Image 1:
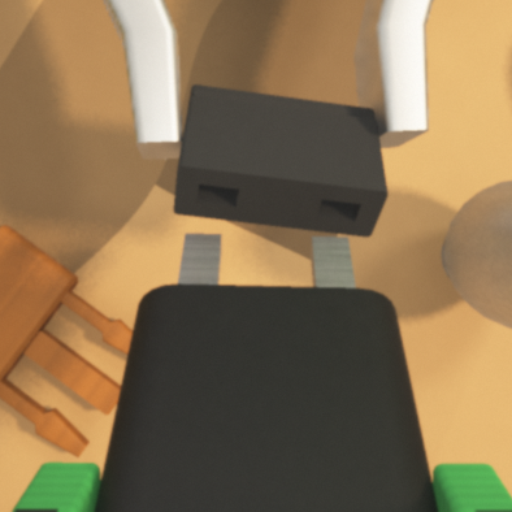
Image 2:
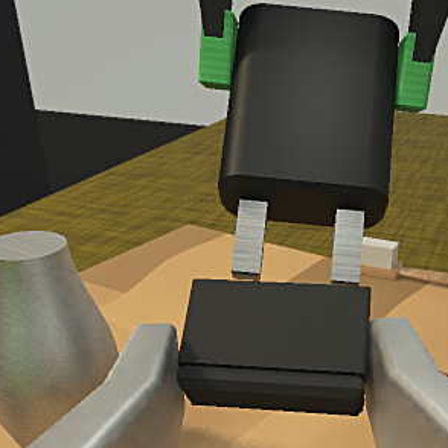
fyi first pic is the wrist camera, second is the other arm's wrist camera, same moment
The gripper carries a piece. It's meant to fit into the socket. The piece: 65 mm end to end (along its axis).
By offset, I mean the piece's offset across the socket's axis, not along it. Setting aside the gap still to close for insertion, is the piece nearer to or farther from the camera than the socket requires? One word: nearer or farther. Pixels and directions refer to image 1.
farther
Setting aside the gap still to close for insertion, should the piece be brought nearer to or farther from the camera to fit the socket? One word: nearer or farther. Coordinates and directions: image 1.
nearer
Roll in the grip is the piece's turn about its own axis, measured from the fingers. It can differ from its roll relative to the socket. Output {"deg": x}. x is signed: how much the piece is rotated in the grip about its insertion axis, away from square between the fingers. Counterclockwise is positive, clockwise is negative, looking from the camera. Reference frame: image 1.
{"deg": -1.8}
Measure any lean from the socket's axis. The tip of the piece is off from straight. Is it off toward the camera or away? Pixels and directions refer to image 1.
away
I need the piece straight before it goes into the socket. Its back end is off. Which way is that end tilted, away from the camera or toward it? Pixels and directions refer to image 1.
Toward the camera.
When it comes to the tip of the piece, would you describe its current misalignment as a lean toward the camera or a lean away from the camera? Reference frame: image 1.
Away
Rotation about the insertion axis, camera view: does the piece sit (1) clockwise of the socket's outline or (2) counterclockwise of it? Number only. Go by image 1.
2
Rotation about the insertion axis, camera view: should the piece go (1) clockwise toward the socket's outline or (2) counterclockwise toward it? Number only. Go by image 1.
1
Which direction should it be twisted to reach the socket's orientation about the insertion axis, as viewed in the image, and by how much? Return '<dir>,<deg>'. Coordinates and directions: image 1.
clockwise,7.2
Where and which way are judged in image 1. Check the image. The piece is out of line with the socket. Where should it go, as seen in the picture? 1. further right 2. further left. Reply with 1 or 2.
1
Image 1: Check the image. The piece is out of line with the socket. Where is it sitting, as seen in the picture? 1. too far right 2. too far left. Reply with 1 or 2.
2
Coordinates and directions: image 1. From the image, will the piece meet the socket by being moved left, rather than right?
No
